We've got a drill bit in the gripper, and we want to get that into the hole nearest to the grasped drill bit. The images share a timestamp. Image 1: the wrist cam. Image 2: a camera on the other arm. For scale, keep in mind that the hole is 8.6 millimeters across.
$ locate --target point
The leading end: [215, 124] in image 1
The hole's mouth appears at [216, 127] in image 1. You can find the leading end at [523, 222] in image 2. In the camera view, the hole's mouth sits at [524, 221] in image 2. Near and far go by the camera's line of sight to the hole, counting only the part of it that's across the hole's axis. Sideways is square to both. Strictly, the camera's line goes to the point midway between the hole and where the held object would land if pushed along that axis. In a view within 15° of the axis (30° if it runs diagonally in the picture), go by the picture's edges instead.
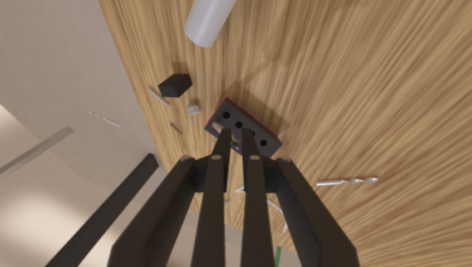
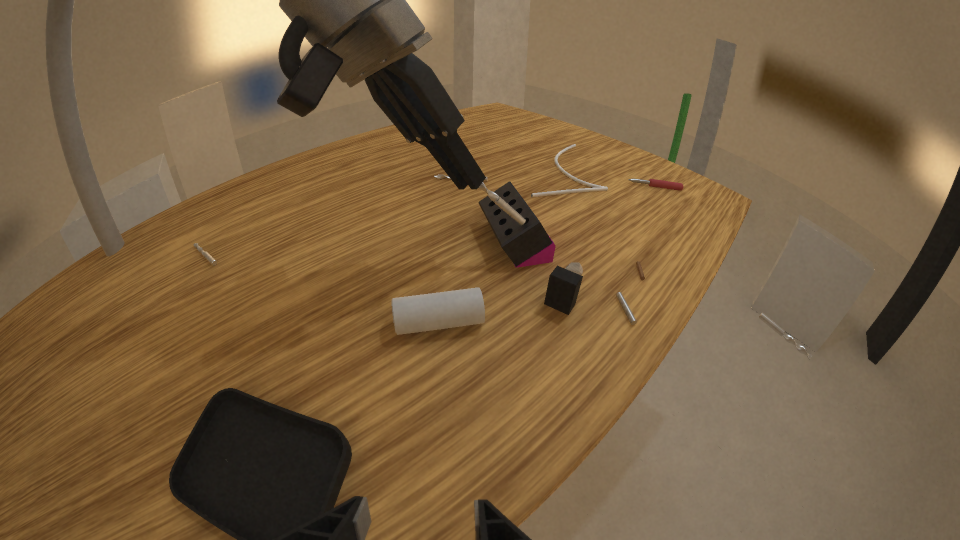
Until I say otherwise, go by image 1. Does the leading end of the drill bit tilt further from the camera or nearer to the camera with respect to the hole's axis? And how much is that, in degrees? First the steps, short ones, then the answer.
Leading end at [215, 124]
50 mm back along its center line: [229, 136]
If it were straight, that would be at [207, 138]
The difference has a component of 9.7 px nearer to the camera
At about 1.08 px/mm, that's 9.7 / 1.08 = 9.0 mm
Its back end leans asin(9.0 / 50) = 10° that way, so its leading end points further from the camera
Answer: Further, 10°
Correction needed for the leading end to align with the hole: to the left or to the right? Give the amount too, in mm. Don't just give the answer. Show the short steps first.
Leading end at [215, 124], hole at [216, 127]
Gap along the axis ≈ 2.1 mm
Pushed straight in, it lands at [215, 124]
Its miss has a component of 2.8 px to the left
Scale that way ≈ 0.88 px/mm
Offset = 2.8 / 0.88 = 3.2 mm
Answer: Right, 3.2 mm
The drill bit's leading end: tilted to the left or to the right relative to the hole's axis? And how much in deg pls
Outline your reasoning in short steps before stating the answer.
Leading end at [215, 124]
50 mm back along its center line: [229, 136]
If it were straight, that would be at [207, 138]
The difference has a component of 18.4 px to the right
At about 1.15 px/mm, that's 18.4 / 1.15 = 16.0 mm
Its back end leans asin(16.0 / 50) = 19° that way, so its leading end points to the left
Answer: Left, 19°
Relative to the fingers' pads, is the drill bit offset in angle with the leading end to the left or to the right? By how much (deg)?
Left, 22°
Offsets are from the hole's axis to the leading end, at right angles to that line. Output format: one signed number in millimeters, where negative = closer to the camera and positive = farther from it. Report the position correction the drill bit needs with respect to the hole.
2.8
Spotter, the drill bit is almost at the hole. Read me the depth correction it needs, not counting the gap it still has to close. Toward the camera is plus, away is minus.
-2.8 mm
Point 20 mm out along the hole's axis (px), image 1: [214, 132]
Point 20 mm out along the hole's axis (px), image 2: [515, 206]
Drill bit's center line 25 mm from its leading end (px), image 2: [503, 205]
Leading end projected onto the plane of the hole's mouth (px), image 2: [524, 224]
